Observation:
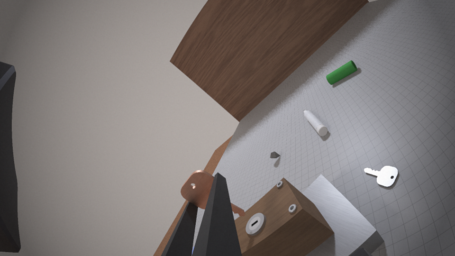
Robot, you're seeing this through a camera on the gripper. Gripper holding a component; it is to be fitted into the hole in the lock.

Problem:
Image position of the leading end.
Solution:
[244, 214]
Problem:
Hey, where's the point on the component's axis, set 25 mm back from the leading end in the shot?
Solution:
[217, 199]
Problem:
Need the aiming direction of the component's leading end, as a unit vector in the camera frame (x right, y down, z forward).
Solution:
[0.79, 0.59, 0.15]
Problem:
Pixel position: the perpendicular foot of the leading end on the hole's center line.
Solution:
[244, 217]
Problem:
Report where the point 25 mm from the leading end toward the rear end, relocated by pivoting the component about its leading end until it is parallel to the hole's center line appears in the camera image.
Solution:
[219, 197]
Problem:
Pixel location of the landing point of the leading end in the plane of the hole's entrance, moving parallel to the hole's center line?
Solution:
[254, 220]
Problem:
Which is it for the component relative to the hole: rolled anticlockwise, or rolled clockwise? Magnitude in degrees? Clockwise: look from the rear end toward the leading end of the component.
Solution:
Hard to tell from this view: probably between 37° clockwise and 16° anticlockwise. I'd look again from closer, or from another side.
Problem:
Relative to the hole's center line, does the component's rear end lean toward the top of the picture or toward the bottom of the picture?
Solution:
down
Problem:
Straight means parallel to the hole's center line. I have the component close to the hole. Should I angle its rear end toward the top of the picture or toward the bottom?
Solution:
Top
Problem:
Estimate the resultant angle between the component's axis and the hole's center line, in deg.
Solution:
4
